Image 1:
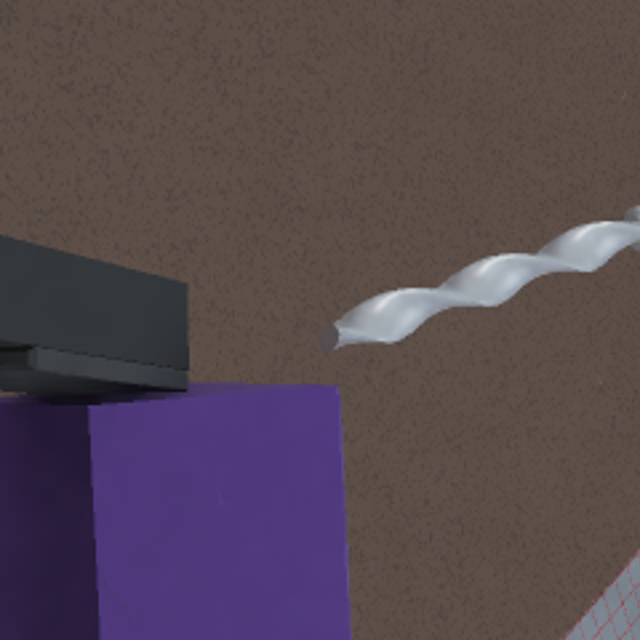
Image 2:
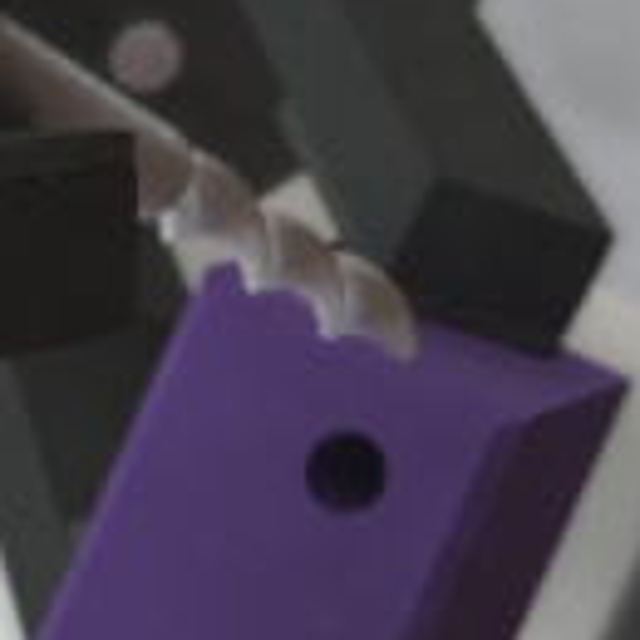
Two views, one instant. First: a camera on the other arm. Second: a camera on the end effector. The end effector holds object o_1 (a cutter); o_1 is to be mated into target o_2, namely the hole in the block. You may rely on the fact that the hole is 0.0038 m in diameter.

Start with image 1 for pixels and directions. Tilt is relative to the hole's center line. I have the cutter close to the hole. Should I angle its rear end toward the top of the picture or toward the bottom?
Bottom
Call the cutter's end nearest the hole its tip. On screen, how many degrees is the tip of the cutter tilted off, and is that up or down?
13.8°, down
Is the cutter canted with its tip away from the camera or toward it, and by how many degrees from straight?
Tip away from the camera, 9.2°
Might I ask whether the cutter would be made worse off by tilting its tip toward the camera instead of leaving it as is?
No
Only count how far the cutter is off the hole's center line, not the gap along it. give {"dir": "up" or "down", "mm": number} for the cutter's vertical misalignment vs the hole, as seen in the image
{"dir": "up", "mm": 8.1}
